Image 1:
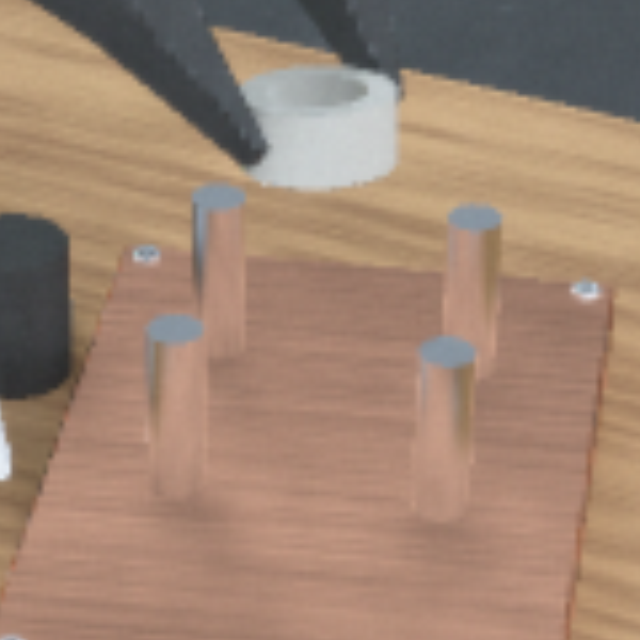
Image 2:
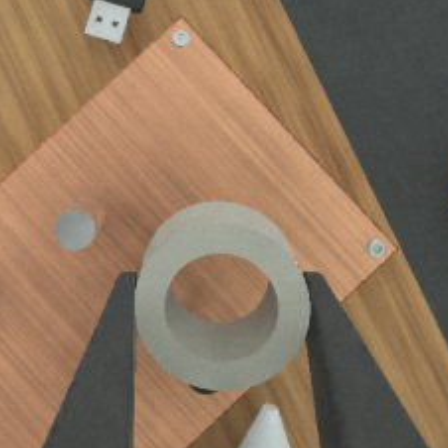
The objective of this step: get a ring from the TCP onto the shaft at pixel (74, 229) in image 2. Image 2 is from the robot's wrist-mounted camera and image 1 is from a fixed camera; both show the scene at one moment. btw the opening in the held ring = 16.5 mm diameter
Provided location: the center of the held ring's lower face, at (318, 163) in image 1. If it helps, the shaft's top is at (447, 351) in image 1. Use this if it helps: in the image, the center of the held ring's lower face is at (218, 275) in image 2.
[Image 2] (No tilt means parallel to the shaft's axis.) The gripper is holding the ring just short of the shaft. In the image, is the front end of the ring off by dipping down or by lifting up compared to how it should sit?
up
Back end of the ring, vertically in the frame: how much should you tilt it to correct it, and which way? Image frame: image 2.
8°, up
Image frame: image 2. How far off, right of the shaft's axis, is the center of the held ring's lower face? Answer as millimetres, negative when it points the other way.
31
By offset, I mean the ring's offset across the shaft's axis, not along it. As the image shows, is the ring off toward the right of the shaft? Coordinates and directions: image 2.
Yes
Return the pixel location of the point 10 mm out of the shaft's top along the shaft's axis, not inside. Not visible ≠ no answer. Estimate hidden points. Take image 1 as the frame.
(449, 301)
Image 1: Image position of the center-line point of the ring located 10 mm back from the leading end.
(317, 103)
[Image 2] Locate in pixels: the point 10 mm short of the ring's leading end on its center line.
(220, 302)
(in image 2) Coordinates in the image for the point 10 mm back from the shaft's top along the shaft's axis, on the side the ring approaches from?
(68, 237)
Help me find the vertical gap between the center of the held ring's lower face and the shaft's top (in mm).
47
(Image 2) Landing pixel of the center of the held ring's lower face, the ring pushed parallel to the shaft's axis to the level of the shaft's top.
(198, 227)
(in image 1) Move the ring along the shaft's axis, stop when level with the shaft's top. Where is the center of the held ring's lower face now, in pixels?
(313, 412)
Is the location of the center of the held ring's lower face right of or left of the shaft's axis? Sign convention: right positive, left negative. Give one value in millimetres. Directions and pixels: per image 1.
-23
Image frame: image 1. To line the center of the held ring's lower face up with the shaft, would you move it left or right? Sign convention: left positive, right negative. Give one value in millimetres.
-23
